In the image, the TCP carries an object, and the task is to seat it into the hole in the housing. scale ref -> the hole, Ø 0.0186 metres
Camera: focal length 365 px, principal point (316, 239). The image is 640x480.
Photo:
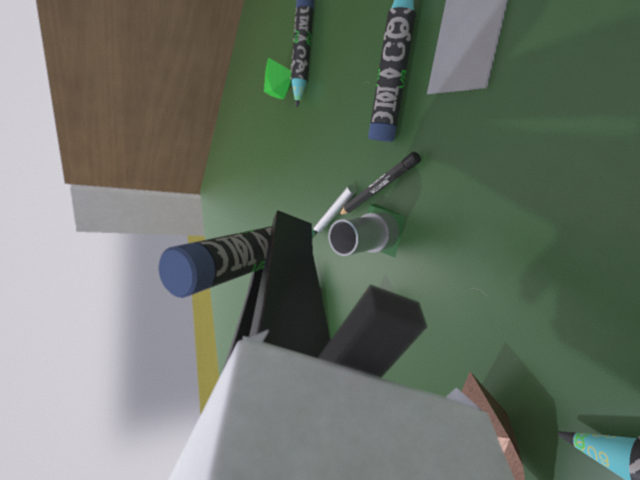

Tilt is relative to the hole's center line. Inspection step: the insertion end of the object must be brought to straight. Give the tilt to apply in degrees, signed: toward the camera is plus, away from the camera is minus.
13.2°

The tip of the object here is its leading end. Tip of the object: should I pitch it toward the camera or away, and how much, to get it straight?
Toward, 13.2°

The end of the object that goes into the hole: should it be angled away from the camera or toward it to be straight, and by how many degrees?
Toward the camera, 13.2°

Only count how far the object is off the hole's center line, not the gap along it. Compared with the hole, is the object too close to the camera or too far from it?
Too far

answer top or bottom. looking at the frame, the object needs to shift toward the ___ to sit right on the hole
bottom

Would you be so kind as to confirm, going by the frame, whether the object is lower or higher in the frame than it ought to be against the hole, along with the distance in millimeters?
Higher, 5 mm

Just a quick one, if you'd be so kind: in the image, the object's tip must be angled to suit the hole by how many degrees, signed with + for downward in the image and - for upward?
+4.2°
